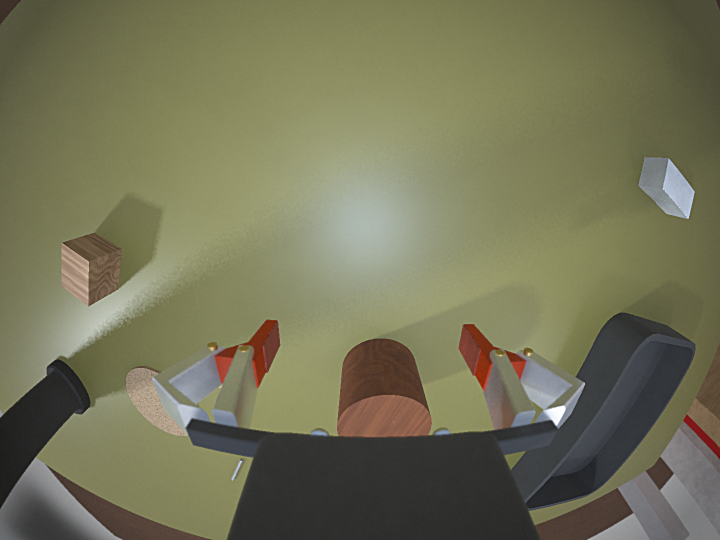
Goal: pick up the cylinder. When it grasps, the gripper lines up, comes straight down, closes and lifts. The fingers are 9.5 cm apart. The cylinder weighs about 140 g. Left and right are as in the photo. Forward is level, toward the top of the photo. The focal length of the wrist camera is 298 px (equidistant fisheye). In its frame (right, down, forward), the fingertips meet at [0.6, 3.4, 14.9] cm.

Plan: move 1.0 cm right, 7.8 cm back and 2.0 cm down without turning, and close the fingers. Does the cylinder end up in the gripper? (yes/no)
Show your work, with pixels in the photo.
Open fingertips: [314, 415] and [447, 415]
Their height above the table: 6.0 cm
Way in: clear.
The fingers overlap it by 1.1 cm from their tips.
Width at the pads: 6.3 cm
Once gripped, the pads press on it head-on.
Weight: about 140 g
Center of mass: [381, 396], 0.0 cm horizontally from the middle of where it's gripped
The pads can hold that.
Answer: yes
